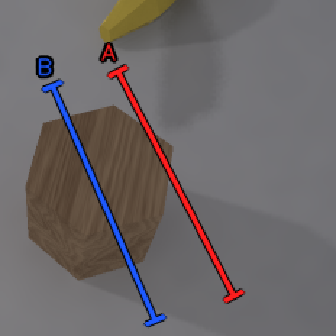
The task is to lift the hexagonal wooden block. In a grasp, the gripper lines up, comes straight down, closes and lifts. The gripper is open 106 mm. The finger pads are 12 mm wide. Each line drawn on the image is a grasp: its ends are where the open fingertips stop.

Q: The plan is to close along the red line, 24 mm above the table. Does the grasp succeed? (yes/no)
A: no
